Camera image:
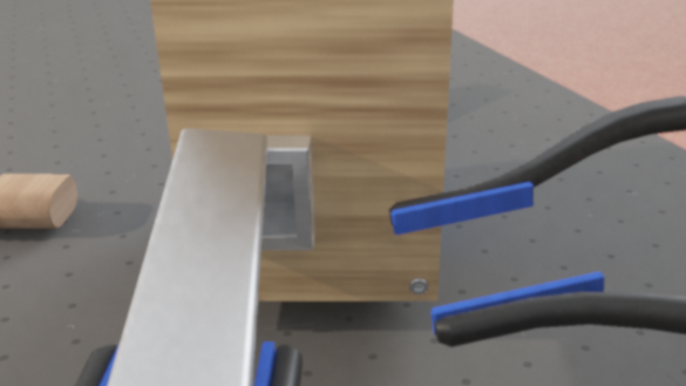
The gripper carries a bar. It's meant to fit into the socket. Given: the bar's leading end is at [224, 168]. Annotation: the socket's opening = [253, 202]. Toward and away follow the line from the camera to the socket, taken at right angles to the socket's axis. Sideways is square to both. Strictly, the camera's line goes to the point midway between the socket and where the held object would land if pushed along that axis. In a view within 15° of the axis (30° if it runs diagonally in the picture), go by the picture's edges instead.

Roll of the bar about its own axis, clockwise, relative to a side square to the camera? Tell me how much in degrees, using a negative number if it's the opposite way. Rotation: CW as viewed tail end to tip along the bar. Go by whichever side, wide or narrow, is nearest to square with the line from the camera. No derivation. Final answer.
-7

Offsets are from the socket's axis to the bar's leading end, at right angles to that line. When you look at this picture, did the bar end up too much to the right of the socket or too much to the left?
left

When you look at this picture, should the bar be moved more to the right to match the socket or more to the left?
right

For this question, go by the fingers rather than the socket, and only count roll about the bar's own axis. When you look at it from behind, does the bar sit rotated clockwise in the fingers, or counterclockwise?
clockwise

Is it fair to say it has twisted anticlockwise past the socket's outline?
No

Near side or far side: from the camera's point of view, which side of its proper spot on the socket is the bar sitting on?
Near side

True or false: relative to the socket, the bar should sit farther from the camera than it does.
True

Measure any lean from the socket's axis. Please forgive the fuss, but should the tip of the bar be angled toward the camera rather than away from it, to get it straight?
No

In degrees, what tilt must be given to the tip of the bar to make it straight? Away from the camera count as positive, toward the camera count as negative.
+2°

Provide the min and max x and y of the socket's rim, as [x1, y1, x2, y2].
[206, 164, 296, 238]

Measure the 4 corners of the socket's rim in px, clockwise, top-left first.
[206, 164], [292, 164], [296, 238], [215, 238]

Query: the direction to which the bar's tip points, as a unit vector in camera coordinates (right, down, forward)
[-0.08, -0.55, 0.83]

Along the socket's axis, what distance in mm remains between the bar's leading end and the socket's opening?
2 mm

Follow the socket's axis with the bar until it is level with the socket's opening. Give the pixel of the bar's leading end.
[225, 166]

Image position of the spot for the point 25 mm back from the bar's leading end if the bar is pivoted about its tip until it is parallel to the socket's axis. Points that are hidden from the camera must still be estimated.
[203, 218]
